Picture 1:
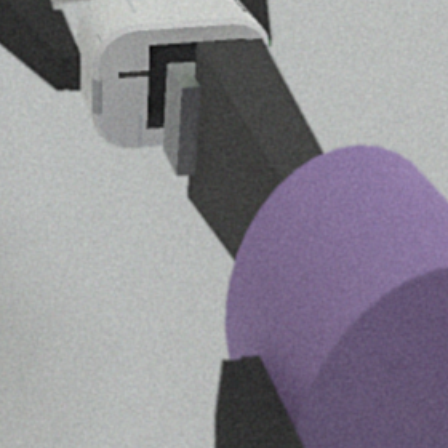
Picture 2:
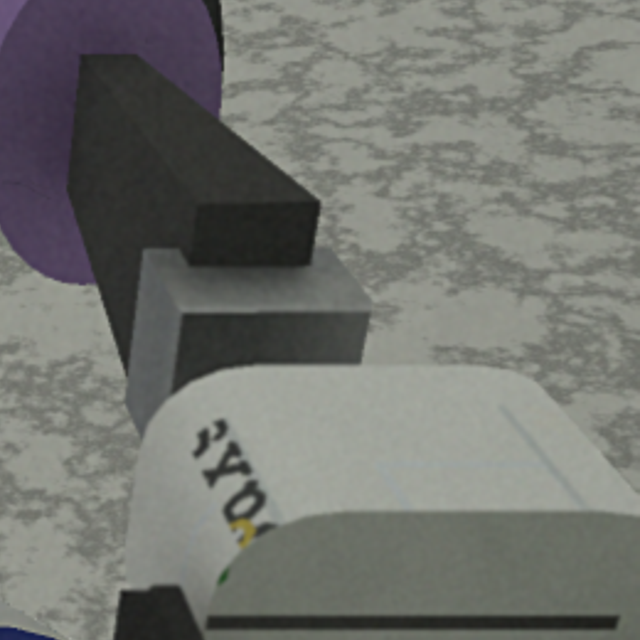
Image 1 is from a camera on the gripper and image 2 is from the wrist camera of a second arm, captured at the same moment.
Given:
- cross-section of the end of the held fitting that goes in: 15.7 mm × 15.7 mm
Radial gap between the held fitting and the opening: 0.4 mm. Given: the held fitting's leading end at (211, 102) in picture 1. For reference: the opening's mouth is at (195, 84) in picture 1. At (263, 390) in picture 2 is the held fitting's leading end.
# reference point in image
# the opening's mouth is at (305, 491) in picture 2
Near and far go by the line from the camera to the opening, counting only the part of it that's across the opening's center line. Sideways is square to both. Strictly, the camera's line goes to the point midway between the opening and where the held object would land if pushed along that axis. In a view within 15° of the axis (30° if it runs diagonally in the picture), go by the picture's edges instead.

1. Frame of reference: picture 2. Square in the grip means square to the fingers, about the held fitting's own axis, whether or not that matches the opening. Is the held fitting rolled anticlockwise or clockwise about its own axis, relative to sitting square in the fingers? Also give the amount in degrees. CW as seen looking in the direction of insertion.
2° anticlockwise
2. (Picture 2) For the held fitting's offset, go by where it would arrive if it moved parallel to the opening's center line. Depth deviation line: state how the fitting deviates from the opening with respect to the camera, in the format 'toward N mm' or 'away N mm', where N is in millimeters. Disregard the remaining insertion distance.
toward 2 mm
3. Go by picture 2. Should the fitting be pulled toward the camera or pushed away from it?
pushed
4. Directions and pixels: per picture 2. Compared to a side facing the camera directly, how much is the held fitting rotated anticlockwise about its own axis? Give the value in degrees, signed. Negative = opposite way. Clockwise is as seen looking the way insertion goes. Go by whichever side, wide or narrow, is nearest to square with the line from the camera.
33
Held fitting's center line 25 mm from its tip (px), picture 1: (266, 188)
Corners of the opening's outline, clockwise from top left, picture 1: (149, 44), (245, 38), (239, 122), (146, 129)
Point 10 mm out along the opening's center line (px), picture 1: (212, 112)
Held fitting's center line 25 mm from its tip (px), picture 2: (166, 230)
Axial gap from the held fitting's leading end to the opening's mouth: 10 mm
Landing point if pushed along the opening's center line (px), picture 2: (312, 470)
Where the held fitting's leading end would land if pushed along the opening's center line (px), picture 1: (194, 74)
